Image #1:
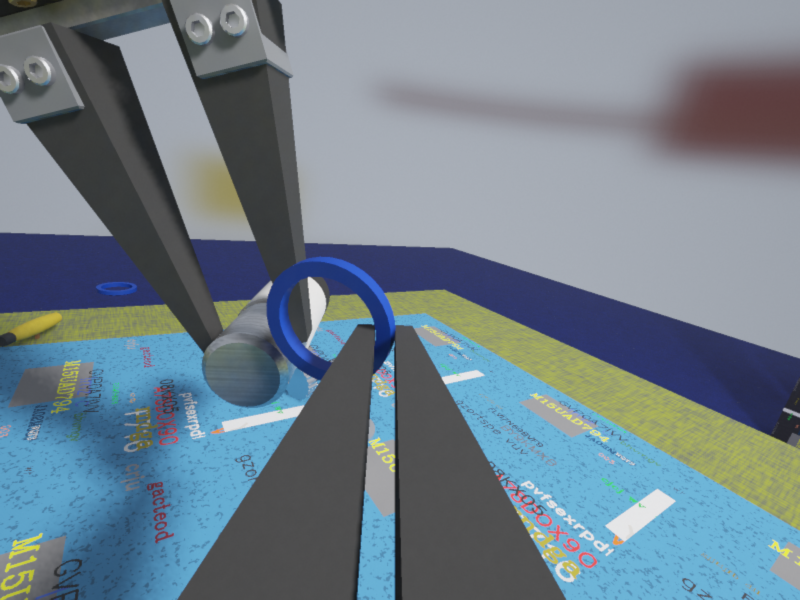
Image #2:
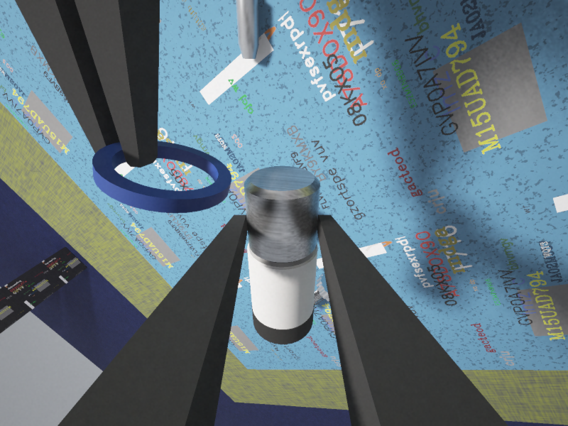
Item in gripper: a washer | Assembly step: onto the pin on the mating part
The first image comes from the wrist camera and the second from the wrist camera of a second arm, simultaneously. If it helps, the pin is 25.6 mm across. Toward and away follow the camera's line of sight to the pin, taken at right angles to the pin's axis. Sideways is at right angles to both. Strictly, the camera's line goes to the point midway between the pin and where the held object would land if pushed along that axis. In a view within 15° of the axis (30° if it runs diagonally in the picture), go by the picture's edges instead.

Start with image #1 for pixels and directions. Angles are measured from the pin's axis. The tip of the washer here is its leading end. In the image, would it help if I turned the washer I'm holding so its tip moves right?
No

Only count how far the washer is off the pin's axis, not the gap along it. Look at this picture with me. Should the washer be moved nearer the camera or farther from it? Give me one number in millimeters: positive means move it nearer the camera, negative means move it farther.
-32.1 mm

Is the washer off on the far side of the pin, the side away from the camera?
No

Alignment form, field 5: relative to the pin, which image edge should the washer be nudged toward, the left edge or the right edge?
Left edge

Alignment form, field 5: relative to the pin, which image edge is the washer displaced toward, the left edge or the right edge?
Right edge

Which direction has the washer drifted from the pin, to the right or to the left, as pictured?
It has drifted to the right.

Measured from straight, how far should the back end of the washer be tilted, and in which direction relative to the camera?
11°, toward the camera

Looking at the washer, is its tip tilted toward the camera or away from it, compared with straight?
toward

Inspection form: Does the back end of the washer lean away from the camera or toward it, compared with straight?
The back end leans 11° away from the camera.
